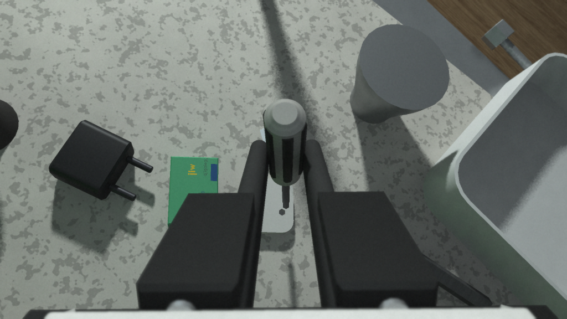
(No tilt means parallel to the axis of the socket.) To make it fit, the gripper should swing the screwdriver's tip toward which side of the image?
Left
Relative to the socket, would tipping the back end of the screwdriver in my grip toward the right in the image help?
Yes
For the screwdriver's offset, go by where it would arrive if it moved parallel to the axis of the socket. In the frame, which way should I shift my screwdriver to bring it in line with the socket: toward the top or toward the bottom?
bottom
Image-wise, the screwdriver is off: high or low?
High
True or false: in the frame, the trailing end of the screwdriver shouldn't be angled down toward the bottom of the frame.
False
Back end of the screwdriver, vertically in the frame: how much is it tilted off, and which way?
2.6°, up
